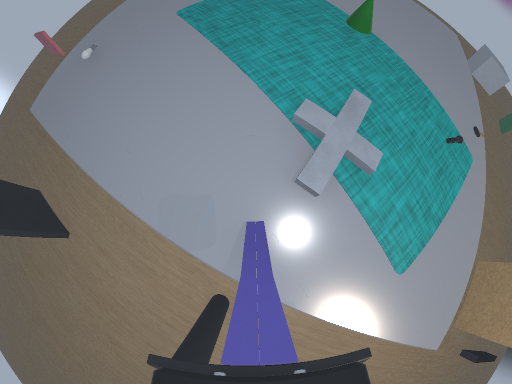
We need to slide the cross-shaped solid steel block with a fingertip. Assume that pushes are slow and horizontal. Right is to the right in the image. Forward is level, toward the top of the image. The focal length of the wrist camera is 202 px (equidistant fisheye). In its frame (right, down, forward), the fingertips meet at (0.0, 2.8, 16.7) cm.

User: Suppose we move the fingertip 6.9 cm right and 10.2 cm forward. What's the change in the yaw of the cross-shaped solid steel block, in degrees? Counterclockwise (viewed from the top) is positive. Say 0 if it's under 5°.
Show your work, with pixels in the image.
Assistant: The push goes from (255, 225) to (324, 119).
In the image, it goes mostly up.
The center of mass is at (339, 135).
The push's line passes left of the center of mass.
Pushing up, left of the center of mass, turns it clockwise.
Answer: -11
